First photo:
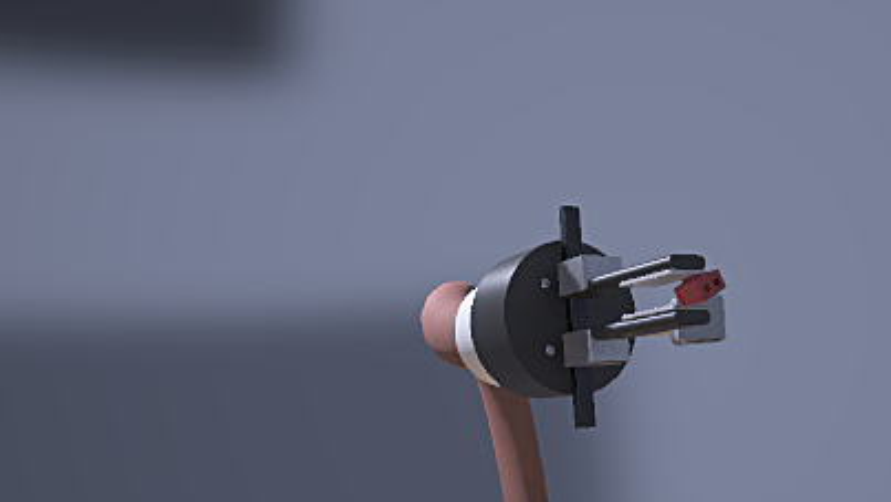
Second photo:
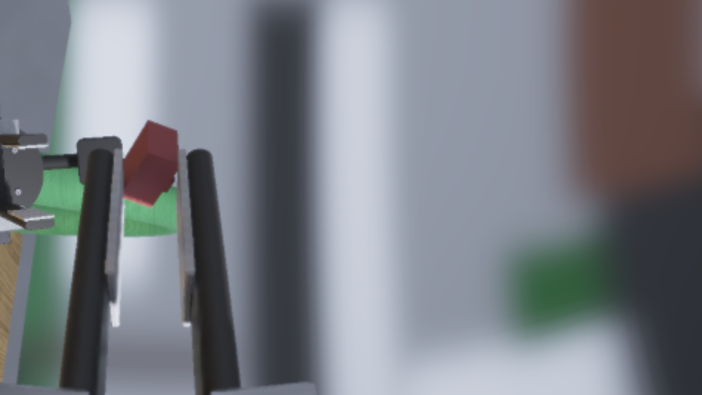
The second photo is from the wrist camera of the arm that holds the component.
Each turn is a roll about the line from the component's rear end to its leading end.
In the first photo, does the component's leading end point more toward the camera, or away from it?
toward
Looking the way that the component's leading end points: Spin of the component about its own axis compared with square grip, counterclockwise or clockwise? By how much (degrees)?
clockwise, 26 degrees
